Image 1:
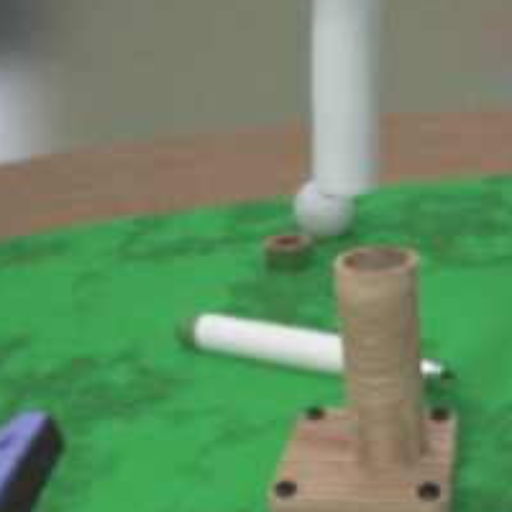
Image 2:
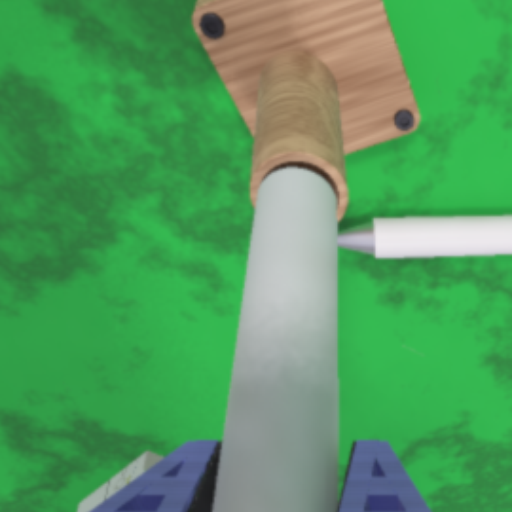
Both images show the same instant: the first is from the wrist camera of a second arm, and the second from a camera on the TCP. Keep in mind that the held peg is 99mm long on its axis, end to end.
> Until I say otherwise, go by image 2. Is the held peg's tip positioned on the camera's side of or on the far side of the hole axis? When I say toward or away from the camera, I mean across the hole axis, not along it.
Camera's side
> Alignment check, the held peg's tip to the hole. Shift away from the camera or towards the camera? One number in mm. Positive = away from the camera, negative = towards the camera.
13
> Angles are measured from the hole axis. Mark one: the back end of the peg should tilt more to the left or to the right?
right
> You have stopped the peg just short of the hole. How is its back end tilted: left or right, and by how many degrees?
Left, 2°
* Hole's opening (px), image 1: [376, 259]
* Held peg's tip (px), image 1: [346, 191]
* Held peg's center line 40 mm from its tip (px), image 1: [345, 40]
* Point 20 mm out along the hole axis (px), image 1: [373, 192]
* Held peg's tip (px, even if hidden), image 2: [297, 200]
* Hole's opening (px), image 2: [299, 196]
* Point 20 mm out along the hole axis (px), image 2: [300, 242]
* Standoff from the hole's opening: 24 mm
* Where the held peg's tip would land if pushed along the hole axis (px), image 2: [297, 147]
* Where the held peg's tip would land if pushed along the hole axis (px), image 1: [351, 274]
